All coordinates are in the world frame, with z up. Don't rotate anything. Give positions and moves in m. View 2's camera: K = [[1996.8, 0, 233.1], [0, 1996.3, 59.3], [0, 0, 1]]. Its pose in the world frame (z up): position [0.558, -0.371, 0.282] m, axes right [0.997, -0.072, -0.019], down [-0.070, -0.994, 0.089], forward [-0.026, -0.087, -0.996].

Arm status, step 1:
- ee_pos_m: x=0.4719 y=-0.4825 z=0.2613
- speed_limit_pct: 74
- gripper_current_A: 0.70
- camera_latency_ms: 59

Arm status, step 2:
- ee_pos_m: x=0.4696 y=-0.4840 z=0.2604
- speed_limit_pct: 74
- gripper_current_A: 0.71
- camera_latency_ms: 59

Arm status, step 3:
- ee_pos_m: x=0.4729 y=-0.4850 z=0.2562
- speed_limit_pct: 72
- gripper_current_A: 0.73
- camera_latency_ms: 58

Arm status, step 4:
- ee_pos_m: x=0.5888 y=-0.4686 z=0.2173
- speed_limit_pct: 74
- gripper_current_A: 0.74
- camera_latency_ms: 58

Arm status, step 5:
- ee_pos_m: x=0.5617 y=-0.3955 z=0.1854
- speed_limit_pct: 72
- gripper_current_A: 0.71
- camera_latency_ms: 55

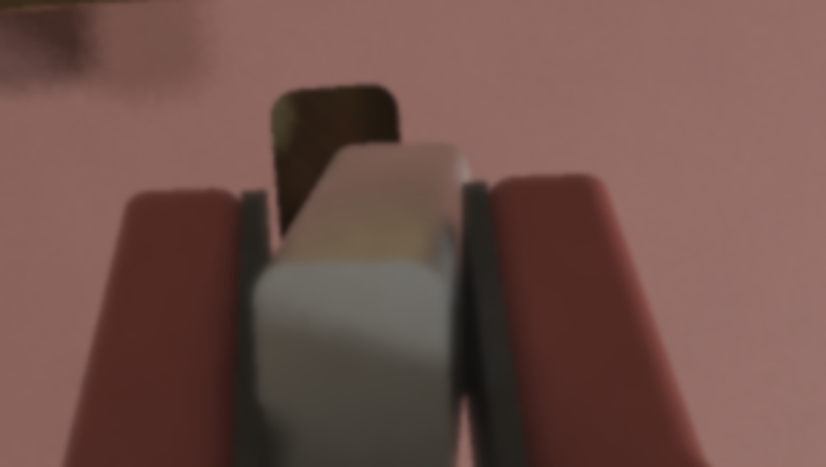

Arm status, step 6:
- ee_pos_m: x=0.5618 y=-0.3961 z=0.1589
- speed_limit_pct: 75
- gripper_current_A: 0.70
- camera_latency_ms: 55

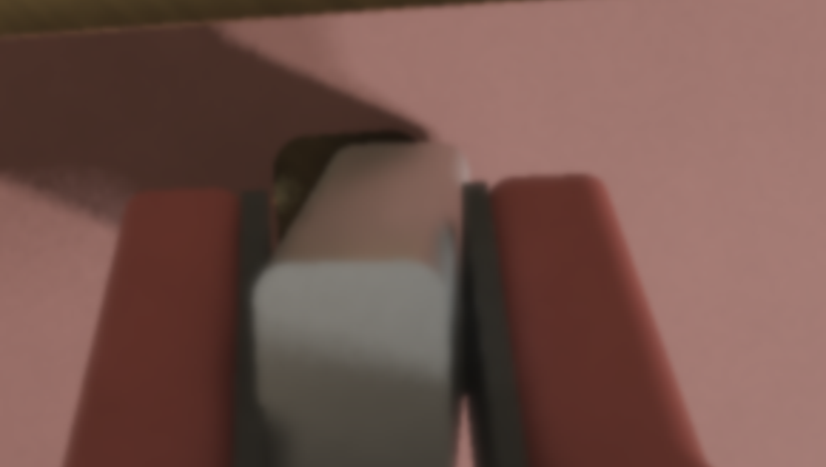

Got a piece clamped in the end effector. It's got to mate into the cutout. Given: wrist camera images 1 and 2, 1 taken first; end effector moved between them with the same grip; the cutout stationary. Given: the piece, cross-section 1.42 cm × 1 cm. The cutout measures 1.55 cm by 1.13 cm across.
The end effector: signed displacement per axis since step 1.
x=0.0899 y=0.0864 z=-0.1024
